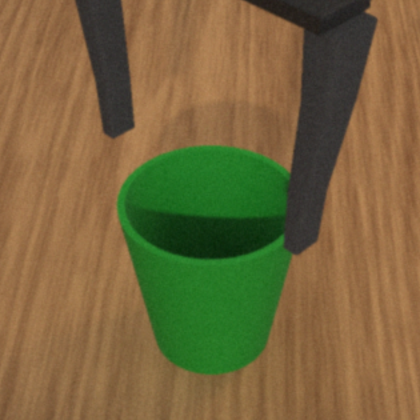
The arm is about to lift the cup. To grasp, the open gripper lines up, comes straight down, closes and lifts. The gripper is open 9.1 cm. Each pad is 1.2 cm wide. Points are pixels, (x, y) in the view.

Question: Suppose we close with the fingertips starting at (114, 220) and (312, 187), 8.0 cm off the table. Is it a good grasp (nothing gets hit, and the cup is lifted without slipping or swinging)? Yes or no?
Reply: Yes
